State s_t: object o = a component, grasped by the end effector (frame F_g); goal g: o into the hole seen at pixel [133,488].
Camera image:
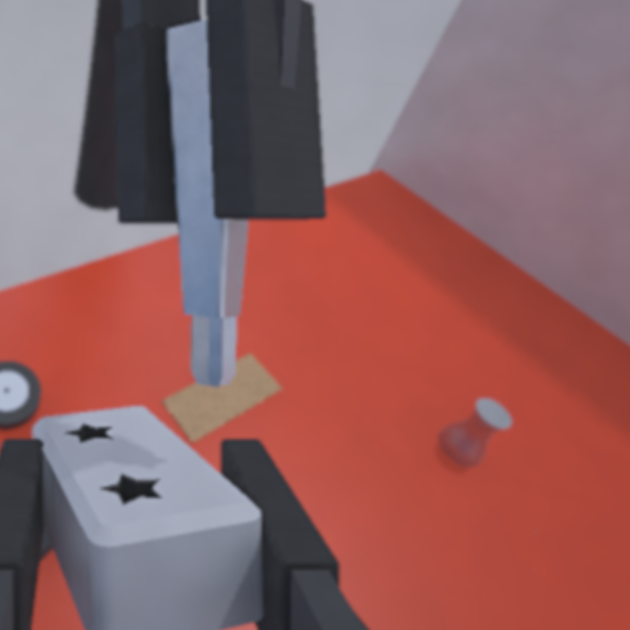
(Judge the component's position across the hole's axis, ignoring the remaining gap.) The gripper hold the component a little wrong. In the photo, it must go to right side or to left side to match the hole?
Left side
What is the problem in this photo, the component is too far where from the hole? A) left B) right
B
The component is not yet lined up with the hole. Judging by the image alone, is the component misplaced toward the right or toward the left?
Toward the right
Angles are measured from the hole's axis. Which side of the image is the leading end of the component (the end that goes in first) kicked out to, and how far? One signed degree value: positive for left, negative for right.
3°
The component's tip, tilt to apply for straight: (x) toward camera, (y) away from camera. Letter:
y
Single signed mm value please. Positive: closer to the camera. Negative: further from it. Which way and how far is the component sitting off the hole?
-5.8
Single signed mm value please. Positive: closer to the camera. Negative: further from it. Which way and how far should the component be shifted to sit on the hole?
5.8
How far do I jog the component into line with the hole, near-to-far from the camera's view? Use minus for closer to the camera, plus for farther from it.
-5.8 mm
